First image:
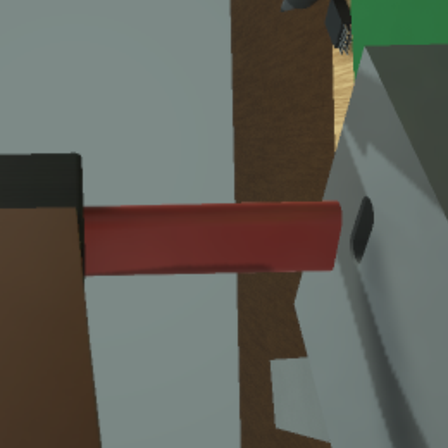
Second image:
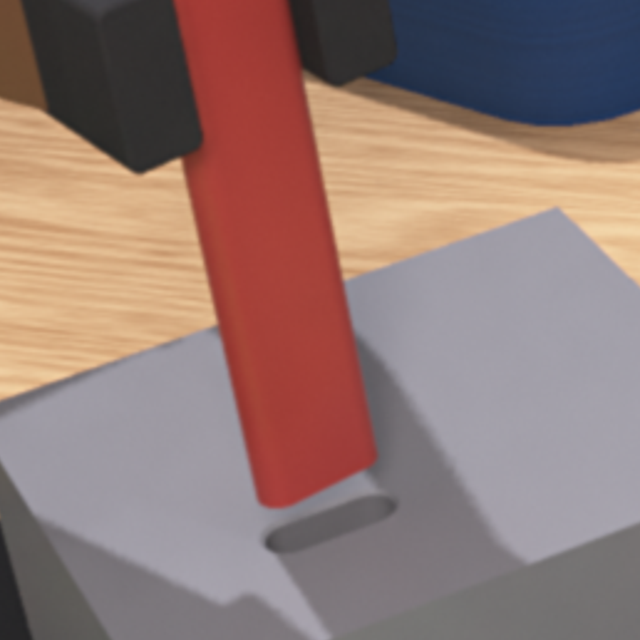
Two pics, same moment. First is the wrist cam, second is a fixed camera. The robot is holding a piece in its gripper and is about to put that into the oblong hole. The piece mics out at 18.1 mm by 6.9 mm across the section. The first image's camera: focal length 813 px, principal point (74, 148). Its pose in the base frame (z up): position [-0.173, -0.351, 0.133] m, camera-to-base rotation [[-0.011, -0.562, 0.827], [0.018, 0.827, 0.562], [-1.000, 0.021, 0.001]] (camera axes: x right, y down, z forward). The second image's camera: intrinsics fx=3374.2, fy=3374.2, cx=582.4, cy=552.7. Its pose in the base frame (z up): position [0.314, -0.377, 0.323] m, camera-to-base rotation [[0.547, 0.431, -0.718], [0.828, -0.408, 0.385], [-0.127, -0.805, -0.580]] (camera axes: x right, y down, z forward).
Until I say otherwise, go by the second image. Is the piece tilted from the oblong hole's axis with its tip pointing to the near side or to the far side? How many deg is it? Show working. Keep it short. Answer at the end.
If it were straight, the piece would be seen about 57° from end-on
It's seen about 57° from end-on
Its rear end leans 57 - 57 = 0°
Answer: 0 degrees
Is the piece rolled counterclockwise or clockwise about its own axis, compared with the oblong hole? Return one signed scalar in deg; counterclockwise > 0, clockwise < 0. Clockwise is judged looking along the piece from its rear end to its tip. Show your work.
Across its tip, its midline runs from (260, 504) to (373, 448)
Matched to the oblong hole, that would run from (255, 498) to (379, 453)
So it's rolled about 11° counterclockwise
Answer: +11
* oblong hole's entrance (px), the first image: (361, 231)
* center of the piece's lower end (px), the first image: (333, 236)
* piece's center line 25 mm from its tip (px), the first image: (223, 238)
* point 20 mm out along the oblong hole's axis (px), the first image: (273, 233)
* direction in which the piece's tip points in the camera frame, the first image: [1.00, -0.02, 0.00]
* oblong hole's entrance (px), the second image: (329, 520)
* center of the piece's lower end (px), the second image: (317, 475)
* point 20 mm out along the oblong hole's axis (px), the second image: (303, 396)
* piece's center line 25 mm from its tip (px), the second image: (284, 317)
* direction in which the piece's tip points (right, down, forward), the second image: [0.13, 0.80, 0.58]
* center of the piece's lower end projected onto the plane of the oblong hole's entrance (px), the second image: (326, 516)
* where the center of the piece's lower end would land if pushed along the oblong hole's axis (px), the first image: (362, 235)
